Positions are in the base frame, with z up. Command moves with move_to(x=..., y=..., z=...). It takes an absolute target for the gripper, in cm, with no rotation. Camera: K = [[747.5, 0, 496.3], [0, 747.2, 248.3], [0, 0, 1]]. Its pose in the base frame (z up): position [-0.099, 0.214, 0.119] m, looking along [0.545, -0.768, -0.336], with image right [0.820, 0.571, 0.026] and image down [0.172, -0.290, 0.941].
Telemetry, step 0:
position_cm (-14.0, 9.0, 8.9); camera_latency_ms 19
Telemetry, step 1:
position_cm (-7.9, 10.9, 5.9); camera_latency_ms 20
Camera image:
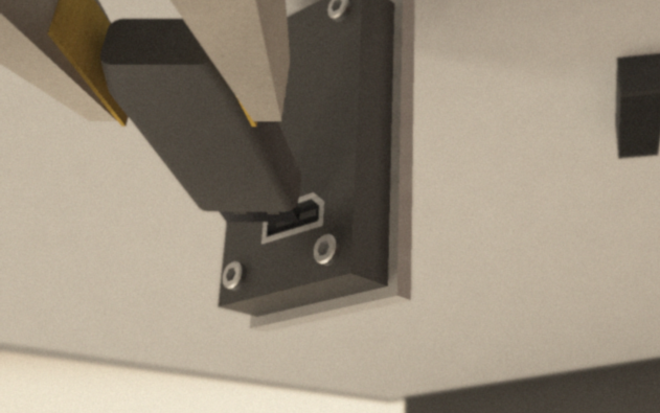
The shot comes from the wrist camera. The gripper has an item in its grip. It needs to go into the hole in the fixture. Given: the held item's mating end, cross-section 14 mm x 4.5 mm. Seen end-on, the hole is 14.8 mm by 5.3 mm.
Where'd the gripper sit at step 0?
(-14.0, 9.0, 8.9)

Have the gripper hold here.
move_to(x=-7.9, y=10.9, z=5.9)
